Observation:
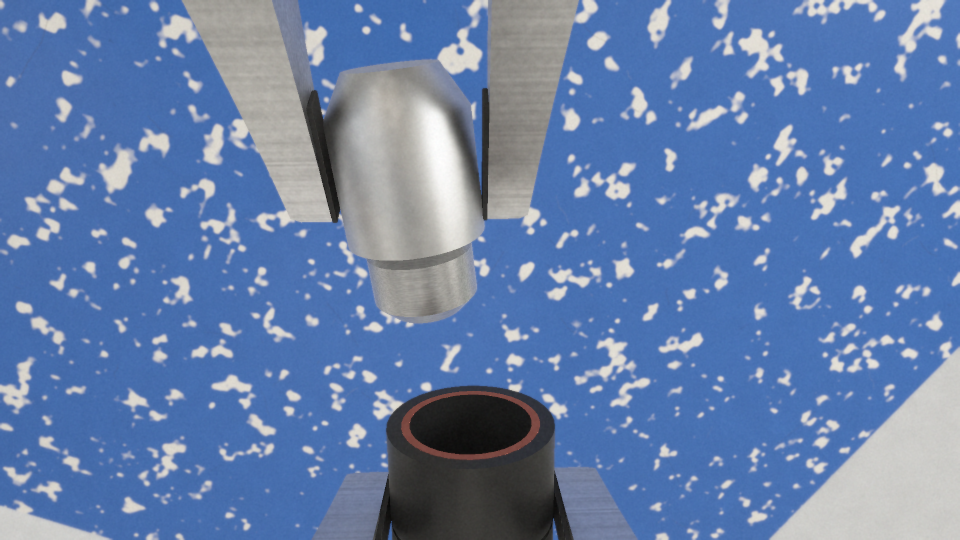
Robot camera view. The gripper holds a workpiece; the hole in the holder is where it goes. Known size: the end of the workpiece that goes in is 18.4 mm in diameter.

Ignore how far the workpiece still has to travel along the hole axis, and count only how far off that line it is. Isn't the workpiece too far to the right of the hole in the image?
No

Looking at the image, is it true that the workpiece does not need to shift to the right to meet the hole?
No

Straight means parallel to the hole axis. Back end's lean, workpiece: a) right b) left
b

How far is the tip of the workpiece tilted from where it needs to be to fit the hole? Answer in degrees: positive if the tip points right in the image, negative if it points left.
+6°

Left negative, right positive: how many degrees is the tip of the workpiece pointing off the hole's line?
6°

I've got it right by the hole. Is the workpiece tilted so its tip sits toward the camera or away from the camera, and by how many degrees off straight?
Tip away from the camera, 9°

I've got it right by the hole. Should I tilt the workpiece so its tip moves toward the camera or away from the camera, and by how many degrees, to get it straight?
Tip toward the camera, 9°

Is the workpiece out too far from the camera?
Yes

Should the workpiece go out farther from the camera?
No
